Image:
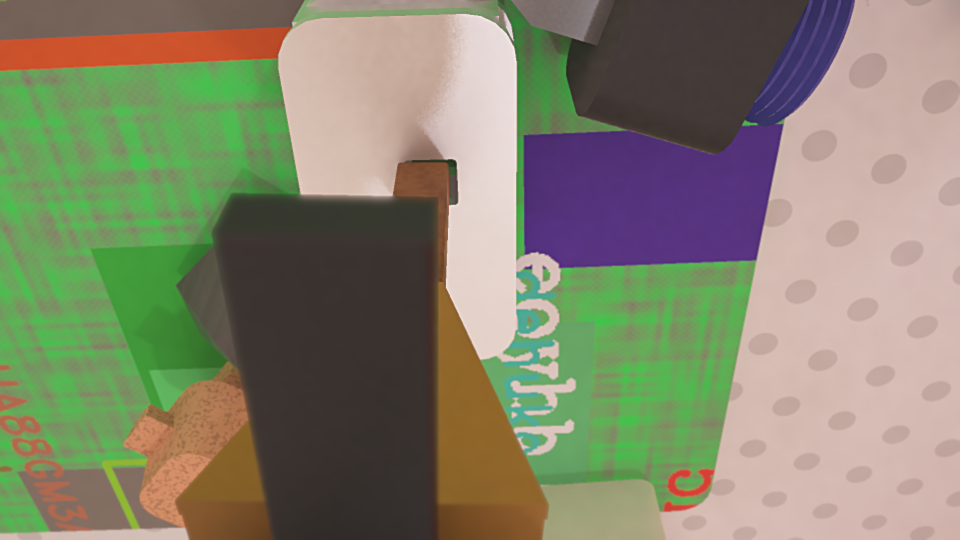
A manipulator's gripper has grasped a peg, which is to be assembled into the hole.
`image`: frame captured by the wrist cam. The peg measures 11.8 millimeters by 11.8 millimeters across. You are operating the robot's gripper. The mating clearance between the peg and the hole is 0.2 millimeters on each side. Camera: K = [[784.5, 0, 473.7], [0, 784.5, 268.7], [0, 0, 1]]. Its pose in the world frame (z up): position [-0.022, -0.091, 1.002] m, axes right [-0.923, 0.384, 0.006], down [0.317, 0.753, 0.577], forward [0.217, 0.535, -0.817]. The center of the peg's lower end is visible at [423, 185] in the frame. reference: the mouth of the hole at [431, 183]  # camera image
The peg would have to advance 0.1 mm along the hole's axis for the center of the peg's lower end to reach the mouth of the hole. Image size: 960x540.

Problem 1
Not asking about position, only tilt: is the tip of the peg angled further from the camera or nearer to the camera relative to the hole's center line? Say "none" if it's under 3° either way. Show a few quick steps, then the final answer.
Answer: If it were straight, the peg would be seen about 29° from end-on
It's seen about 29° from end-on
Its rear end leans 29 - 29 = 0°
Answer: none
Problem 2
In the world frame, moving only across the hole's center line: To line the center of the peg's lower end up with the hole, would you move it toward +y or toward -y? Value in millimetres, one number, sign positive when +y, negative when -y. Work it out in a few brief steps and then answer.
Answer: Move to the right ≈ 1.8 mm, along [-0.88, 0.48, 0.00]
Move further from the camera ≈ -0.6 mm, along [0.48, 0.88, 0.00]
y: 1.8 × 0.48 + -0.6 × 0.88 = 0.3 mm
Answer: 0.3
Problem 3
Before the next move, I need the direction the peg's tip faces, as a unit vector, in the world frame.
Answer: [0.00, 0.00, -1.00]
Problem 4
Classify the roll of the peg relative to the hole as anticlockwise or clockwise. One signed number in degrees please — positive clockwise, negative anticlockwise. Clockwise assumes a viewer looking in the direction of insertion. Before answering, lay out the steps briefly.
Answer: Across its tip, its midline runs from [398, 185] to [448, 185]
Matched to the hole, that would run from [398, 185] to [448, 184]
So it's rolled about 2° clockwise
Answer: 2
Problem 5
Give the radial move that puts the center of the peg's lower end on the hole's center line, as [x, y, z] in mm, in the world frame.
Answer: [-1.9, 0.3, 0.0]
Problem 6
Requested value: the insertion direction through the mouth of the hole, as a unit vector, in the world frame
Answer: [0.00, 0.00, -1.00]
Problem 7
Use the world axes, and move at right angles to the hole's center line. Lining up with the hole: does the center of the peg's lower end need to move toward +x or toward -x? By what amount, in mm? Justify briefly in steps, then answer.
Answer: Move to the right ≈ 1.8 mm, along [-0.88, 0.48, 0.00]
Move further from the camera ≈ -0.6 mm, along [0.48, 0.88, 0.00]
x: 1.8 × -0.88 + -0.6 × 0.48 = -1.9 mm
Answer: -x, 1.9 mm
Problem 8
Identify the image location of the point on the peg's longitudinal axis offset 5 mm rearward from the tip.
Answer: [422, 195]
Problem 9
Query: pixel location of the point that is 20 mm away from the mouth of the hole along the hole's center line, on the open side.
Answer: [428, 228]
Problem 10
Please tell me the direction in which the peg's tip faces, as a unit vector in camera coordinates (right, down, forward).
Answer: [-0.01, -0.58, 0.82]
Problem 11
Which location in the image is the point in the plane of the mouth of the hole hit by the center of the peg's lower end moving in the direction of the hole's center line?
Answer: [423, 184]
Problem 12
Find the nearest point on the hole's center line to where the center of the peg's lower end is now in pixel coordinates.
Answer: [431, 183]
